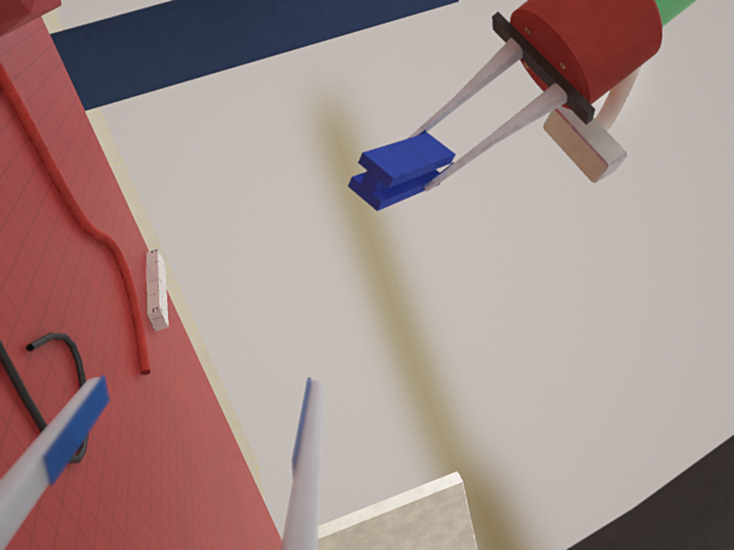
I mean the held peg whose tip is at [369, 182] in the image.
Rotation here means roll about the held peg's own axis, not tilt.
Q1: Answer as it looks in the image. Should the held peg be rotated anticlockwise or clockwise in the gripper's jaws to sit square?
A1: Clockwise
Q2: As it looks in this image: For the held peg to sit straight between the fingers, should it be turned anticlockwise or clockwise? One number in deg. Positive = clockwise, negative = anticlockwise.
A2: 8
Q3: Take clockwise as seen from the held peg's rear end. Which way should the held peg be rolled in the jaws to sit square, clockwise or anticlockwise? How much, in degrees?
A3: 8° anticlockwise
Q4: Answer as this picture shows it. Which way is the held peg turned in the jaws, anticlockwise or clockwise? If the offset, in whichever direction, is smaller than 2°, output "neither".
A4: Anticlockwise
